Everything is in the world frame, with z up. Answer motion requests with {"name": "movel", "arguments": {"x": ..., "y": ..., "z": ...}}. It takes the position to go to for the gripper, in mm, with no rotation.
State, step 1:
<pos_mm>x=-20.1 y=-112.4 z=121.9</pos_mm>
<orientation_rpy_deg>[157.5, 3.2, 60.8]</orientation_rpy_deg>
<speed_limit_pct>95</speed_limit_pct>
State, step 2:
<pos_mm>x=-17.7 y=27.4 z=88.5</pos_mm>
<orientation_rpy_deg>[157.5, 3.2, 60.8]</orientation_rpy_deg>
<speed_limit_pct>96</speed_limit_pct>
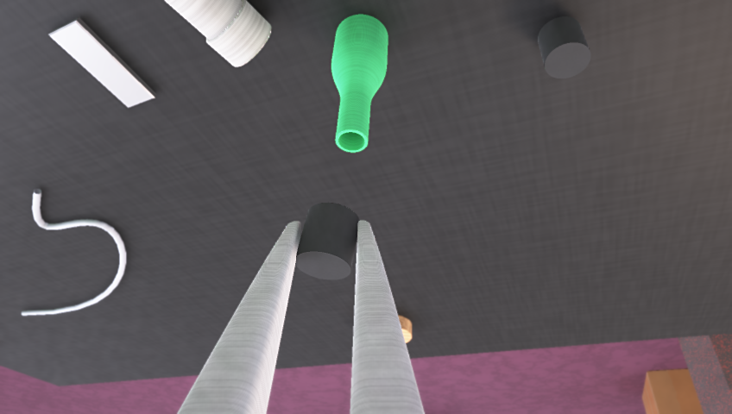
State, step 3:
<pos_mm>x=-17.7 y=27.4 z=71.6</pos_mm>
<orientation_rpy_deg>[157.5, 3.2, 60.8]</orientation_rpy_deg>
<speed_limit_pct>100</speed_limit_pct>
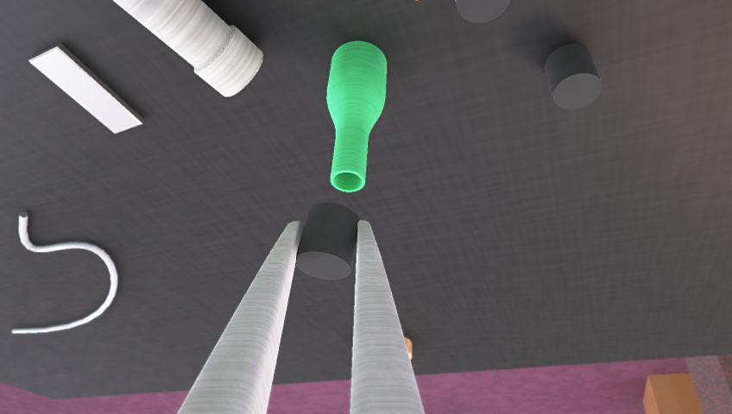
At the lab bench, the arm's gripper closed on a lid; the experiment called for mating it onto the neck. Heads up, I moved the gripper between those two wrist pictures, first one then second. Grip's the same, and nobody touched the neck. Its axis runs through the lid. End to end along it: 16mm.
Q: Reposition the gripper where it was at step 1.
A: {"name": "movel", "arguments": {"x": -20.1, "y": -112.4, "z": 121.9}}
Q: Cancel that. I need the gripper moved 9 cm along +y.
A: {"name": "movel", "arguments": {"x": -17.7, "y": 117.4, "z": 71.6}}
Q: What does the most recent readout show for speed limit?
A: 100%
